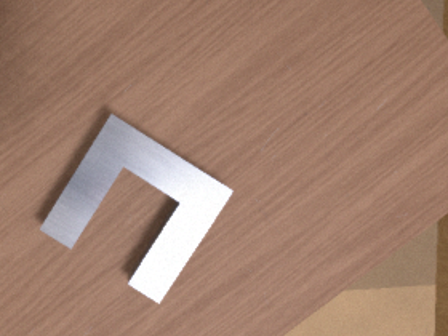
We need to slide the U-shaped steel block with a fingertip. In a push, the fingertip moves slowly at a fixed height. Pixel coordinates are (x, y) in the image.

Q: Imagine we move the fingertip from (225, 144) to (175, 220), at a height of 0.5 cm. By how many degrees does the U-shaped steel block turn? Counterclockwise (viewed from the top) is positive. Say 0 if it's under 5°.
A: -29
